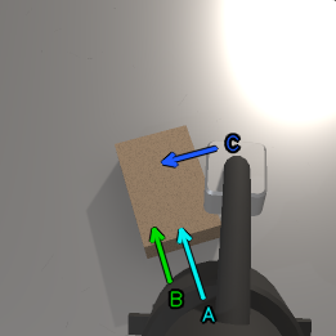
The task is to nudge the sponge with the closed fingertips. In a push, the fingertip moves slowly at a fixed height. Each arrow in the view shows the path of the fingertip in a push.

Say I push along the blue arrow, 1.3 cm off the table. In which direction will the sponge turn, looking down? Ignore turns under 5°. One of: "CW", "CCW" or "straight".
CCW

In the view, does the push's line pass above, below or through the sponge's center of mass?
Above it

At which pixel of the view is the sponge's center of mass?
(167, 190)

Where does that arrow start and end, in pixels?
From (215, 148) to (164, 162)
